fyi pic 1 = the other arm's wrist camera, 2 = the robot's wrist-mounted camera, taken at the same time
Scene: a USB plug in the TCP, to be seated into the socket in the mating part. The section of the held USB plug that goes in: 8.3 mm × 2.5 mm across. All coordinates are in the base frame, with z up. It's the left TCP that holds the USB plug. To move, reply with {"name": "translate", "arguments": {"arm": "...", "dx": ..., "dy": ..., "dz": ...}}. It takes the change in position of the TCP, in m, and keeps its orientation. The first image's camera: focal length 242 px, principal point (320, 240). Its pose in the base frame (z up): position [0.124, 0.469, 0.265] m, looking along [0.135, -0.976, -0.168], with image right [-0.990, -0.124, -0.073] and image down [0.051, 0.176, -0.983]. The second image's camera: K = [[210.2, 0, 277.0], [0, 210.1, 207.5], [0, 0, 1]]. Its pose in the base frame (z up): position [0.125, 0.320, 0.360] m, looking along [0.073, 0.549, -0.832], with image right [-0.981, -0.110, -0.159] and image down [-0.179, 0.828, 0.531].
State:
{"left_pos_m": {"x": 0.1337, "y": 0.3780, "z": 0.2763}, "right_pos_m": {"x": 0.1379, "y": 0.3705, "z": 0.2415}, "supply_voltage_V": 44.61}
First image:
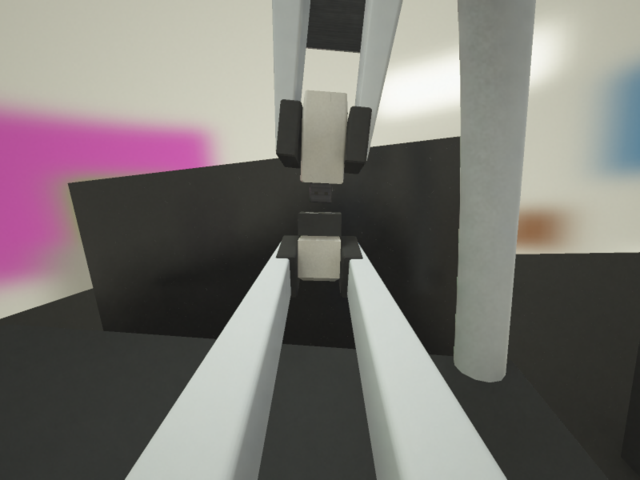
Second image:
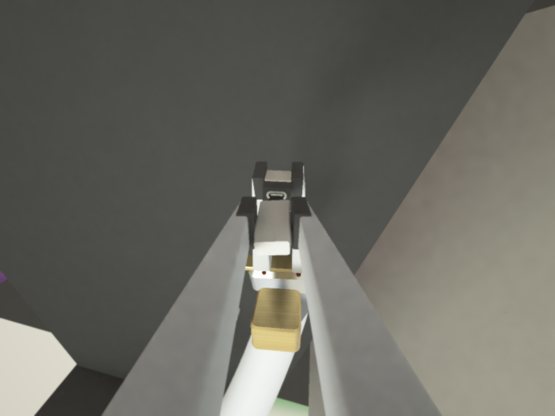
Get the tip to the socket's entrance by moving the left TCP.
{"name": "translate", "arguments": {"arm": "left", "dx": 0.0003, "dy": 0.0002, "dz": -0.0039}}
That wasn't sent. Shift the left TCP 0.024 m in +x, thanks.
{"name": "translate", "arguments": {"arm": "left", "dx": 0.0240, "dy": 0.0000, "dz": 0.0000}}
